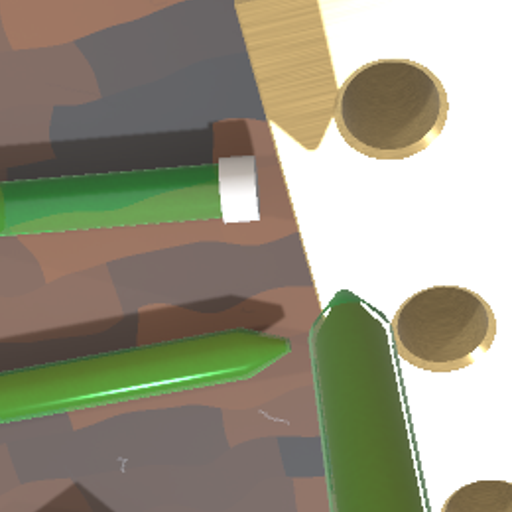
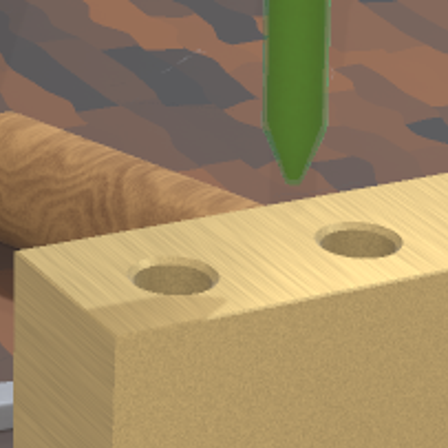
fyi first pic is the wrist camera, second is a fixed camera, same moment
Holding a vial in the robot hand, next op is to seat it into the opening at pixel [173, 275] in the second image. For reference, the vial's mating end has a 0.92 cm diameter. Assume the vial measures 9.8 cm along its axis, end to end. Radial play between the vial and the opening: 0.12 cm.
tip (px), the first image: (344, 297)
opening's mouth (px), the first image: (391, 110)
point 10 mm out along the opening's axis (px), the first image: (397, 150)
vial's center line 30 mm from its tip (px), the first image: (372, 463)
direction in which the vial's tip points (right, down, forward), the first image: [-0.04, -0.47, 0.88]
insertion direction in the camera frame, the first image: [0.00, -0.49, 0.87]
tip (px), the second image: (293, 182)
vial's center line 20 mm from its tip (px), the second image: (296, 46)
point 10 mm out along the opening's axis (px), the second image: (175, 211)
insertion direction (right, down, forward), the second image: [-0.09, 0.86, 0.51]
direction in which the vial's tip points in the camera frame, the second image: [-0.05, 0.87, 0.48]
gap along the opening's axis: 0.0161 m
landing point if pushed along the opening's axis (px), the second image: (287, 285)
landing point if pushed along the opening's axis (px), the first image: (337, 224)

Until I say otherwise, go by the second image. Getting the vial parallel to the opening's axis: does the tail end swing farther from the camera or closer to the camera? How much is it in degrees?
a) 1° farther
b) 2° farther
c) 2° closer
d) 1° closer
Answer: c

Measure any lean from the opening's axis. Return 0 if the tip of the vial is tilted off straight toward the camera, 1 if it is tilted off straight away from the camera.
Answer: 0

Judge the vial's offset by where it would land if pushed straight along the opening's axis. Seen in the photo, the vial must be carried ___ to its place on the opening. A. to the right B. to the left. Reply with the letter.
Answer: B

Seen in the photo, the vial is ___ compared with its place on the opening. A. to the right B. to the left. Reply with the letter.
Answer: A

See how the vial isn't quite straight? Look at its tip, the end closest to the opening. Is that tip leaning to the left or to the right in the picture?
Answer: Right

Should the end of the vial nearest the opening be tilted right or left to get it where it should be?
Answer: left

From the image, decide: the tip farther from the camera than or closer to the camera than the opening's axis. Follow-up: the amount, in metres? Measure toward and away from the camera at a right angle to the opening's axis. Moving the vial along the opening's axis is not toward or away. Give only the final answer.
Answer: closer, 0.0011 m
